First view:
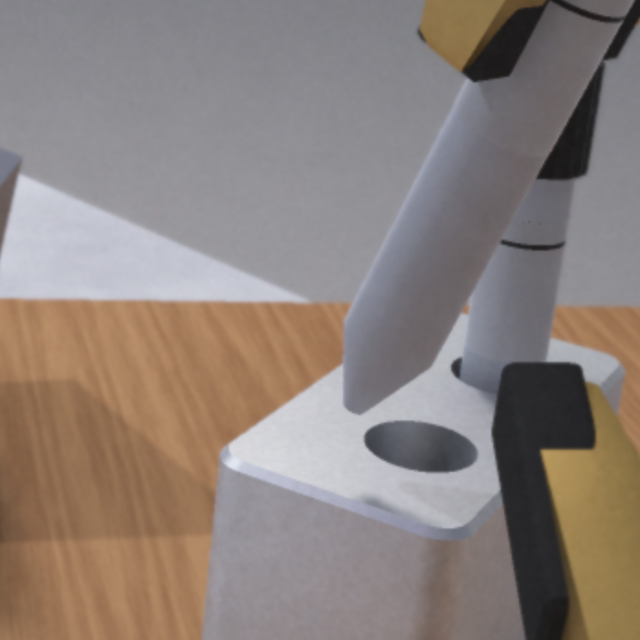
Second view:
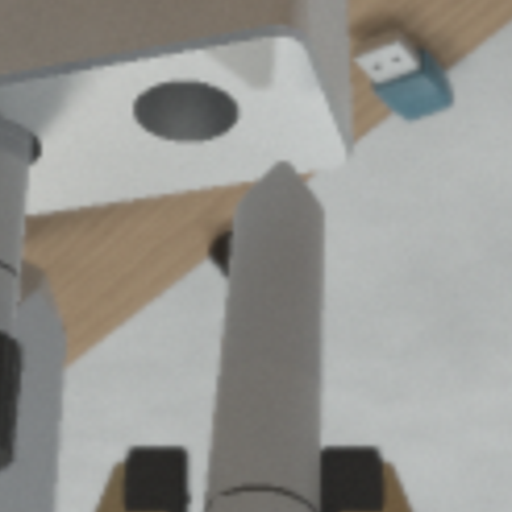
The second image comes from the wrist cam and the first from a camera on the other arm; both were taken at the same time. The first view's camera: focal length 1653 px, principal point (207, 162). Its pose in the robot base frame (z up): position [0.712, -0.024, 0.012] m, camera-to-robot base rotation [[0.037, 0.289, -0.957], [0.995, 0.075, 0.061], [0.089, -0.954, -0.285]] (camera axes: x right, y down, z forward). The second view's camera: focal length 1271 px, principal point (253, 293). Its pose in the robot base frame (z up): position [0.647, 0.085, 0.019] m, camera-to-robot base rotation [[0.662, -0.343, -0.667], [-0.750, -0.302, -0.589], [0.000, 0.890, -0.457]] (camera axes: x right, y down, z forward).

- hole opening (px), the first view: (420, 445)
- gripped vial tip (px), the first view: (354, 406)
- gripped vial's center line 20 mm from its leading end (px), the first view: (436, 251)
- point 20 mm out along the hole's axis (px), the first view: (445, 271)
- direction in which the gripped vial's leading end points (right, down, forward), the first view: [-0.35, 0.81, 0.46]
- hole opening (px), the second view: (186, 112)
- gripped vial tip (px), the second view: (283, 169)
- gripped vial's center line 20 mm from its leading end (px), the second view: (275, 289)
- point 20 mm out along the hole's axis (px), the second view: (181, 265)
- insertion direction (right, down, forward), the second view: [0.00, -0.89, 0.46]
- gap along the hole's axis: 7.1 mm
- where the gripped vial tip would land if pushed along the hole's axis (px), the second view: (282, 117)
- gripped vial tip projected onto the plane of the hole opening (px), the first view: (346, 469)
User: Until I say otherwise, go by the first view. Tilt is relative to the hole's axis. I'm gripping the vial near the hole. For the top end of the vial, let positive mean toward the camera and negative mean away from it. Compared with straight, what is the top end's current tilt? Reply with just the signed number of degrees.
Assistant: 9.7
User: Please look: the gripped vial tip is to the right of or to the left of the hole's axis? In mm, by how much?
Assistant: 7.4 mm left
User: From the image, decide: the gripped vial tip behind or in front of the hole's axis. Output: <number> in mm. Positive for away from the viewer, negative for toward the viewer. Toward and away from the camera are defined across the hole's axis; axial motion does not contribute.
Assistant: -8.2
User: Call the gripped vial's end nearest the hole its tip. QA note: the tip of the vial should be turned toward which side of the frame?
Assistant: Right
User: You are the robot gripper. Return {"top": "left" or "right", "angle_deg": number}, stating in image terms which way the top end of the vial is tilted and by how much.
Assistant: {"top": "right", "angle_deg": 17.5}
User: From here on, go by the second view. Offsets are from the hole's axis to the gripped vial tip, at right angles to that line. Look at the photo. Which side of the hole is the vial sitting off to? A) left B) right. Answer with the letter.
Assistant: B
